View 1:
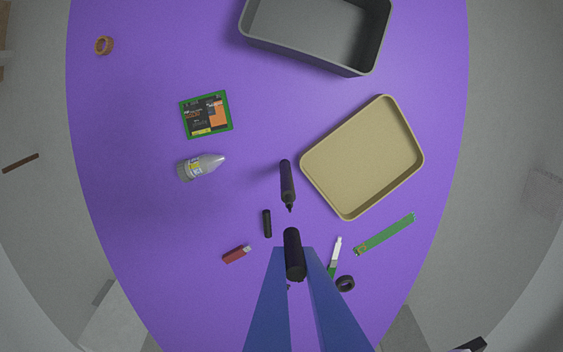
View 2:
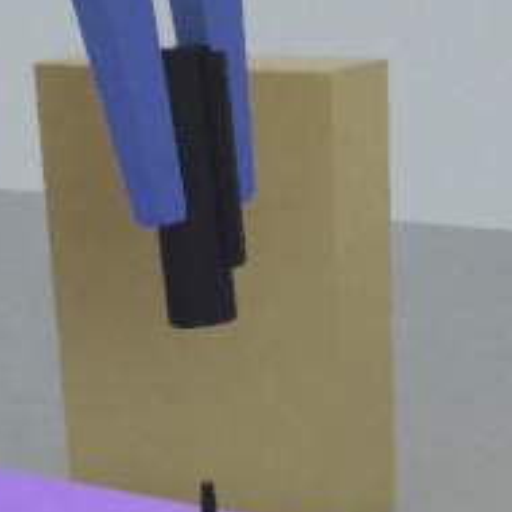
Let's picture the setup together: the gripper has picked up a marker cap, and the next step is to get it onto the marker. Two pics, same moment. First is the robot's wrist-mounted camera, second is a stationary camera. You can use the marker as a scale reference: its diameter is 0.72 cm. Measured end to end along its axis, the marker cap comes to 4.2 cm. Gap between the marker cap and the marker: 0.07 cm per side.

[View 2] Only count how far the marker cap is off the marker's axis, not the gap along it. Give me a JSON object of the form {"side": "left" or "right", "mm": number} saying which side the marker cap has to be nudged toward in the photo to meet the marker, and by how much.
{"side": "left", "mm": 0.9}
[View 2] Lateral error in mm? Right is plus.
0.9 mm
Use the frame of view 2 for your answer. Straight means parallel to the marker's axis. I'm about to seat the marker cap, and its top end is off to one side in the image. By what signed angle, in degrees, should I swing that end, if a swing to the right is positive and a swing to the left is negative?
3°
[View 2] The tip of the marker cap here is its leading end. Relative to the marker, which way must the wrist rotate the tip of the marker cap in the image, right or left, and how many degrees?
Left, 3 degrees
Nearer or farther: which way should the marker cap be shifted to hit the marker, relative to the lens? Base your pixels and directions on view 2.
Farther
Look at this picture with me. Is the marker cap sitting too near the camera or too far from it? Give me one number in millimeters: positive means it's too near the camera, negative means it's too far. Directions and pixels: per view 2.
+1.4 mm
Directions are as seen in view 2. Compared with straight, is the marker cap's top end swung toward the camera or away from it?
The top end is swung away from the camera.
